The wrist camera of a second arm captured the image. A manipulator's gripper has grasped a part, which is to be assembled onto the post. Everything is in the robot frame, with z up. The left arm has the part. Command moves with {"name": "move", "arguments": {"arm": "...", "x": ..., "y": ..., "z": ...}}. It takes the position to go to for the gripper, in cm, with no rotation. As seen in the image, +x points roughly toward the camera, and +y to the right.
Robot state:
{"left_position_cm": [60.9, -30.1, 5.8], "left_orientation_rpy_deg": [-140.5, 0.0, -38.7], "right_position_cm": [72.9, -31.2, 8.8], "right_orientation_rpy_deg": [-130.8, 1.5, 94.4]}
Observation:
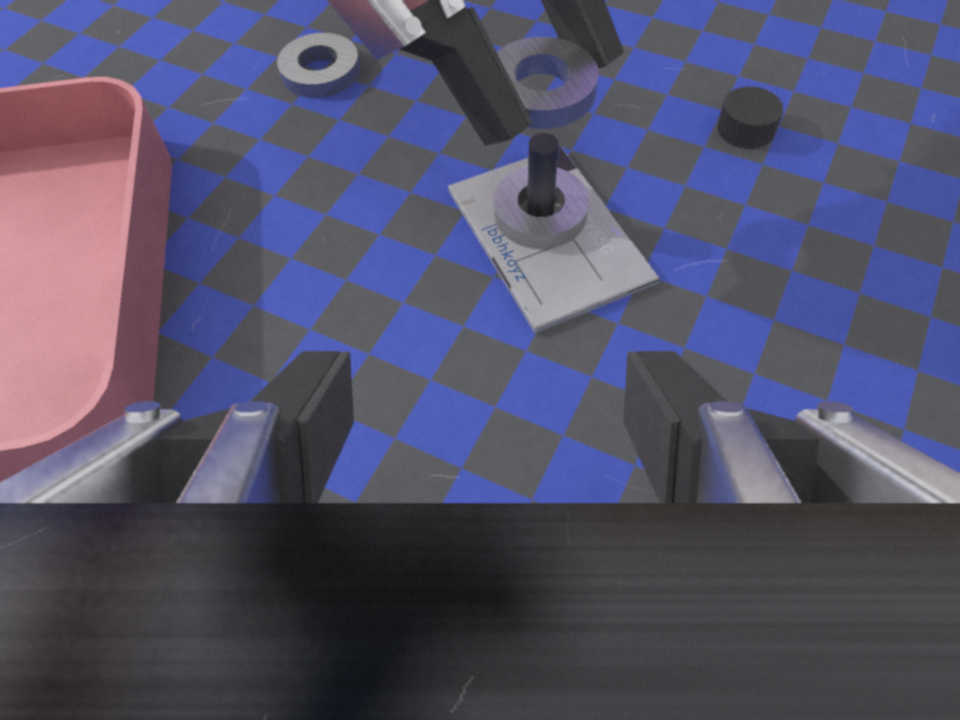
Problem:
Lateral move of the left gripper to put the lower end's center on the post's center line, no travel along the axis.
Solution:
{"name": "move", "arguments": {"arm": "left", "x": 61.2, "y": -30.0, "z": 5.8}}
